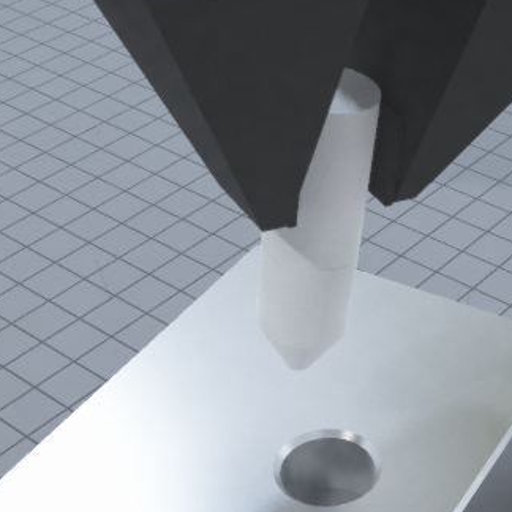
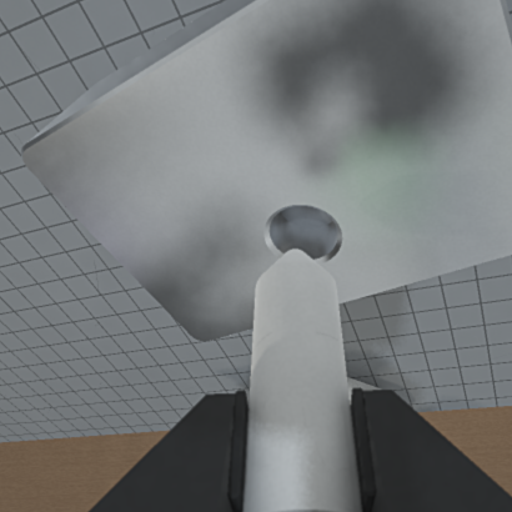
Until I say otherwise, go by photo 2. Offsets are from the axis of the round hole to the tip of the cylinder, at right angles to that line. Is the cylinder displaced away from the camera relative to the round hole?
No
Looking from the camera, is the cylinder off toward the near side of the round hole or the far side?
Near side
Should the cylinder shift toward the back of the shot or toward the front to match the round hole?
Toward the back
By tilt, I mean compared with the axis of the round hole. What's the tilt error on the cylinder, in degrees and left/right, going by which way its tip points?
8° left
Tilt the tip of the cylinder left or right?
Right
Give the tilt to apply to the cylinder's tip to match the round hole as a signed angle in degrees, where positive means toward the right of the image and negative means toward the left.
+8°
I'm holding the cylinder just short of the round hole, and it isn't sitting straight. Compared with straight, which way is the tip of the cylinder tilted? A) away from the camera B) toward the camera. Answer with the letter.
B
